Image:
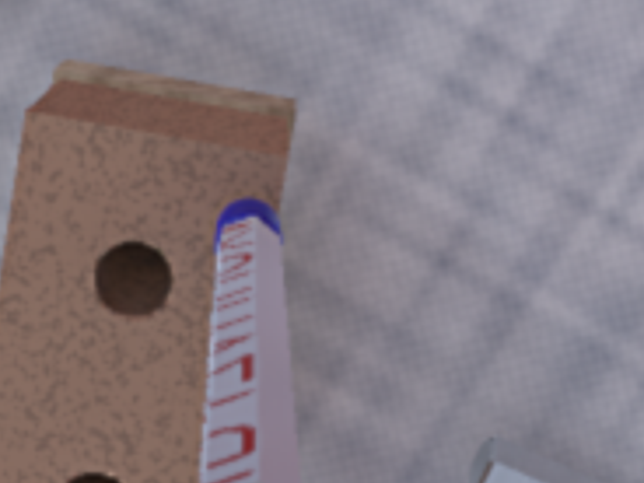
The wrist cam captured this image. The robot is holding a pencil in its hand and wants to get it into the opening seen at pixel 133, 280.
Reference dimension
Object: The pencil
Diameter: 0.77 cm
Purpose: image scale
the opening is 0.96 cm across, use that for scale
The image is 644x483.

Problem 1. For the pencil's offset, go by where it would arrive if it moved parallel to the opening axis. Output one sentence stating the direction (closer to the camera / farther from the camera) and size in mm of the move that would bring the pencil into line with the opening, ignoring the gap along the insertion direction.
Move it 9.8 mm farther from the camera.
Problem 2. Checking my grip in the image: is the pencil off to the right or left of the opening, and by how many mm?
Right, 12.2 mm
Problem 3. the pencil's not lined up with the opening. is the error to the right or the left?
to the right
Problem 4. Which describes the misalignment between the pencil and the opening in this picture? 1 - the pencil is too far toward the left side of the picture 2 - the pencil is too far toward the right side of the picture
2
